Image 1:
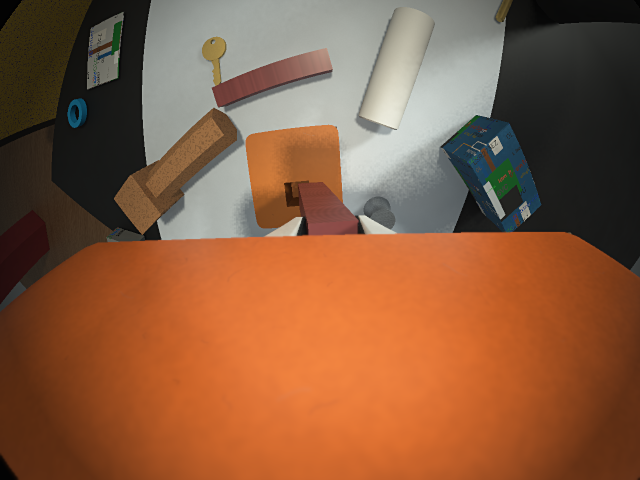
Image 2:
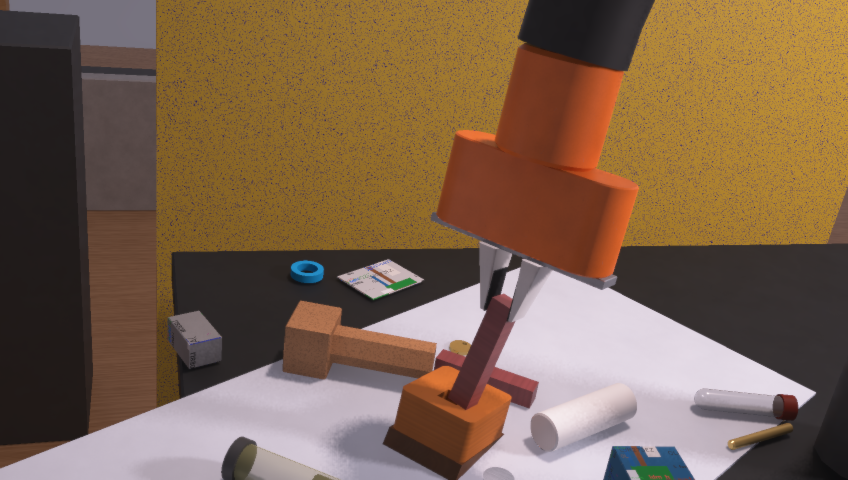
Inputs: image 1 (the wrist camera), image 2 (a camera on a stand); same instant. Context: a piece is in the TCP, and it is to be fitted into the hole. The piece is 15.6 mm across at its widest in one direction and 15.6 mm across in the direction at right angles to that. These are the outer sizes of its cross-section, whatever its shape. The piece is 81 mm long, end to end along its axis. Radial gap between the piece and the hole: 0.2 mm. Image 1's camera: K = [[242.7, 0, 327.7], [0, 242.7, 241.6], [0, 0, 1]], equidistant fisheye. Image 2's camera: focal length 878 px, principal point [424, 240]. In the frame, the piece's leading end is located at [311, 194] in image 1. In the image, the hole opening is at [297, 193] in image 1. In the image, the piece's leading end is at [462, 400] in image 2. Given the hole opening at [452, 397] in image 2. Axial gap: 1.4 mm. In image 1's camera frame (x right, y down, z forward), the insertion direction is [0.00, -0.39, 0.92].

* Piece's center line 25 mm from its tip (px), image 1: [315, 204]
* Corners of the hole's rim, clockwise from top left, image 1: [284, 182], [308, 180], [311, 204], [286, 206]
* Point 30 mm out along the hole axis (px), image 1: [290, 205]
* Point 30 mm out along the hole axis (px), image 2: [462, 358]
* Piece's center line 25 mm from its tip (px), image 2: [476, 371]
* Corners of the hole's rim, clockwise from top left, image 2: [437, 395], [448, 389], [467, 398], [456, 405]
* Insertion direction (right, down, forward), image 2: [-0.22, 0.93, 0.28]
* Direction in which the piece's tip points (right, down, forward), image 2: [-0.35, 0.87, 0.35]
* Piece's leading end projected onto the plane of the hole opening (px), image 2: [462, 402]
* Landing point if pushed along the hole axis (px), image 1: [311, 194]
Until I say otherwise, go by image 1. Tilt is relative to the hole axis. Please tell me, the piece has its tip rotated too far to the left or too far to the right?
Too far to the left.
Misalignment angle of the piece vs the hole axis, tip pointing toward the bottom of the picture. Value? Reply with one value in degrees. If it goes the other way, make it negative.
+0.6
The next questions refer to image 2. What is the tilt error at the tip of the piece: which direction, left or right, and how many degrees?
Left, 8.3°
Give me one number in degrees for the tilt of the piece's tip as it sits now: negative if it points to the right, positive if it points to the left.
+8.3°
